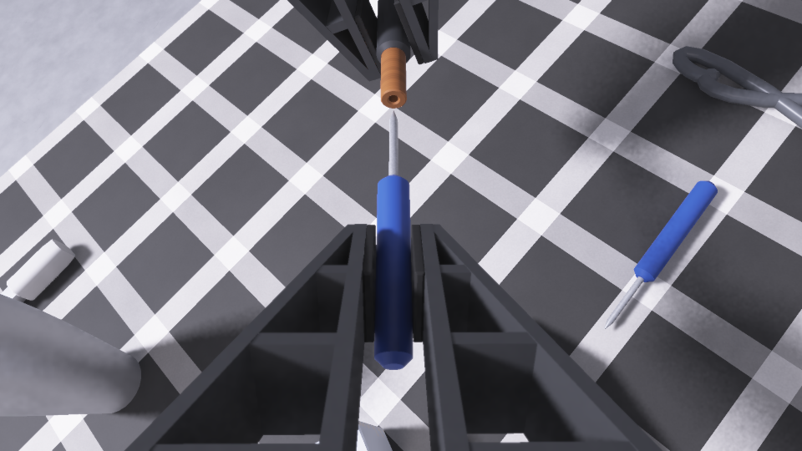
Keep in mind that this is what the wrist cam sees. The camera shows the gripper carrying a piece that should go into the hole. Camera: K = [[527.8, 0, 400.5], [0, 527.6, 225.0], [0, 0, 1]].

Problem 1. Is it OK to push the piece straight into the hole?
Yes. It's lined up and straight, so slide it straight in.
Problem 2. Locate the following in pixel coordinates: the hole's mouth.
(393, 99)
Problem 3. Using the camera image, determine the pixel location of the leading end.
(393, 111)
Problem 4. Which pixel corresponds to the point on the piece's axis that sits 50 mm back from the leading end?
(393, 264)
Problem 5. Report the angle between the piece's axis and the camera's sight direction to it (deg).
45°
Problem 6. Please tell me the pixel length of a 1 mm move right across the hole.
3.4
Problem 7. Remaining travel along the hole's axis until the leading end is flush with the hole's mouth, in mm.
4.5 mm
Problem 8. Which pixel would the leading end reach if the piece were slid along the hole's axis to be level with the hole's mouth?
(393, 99)
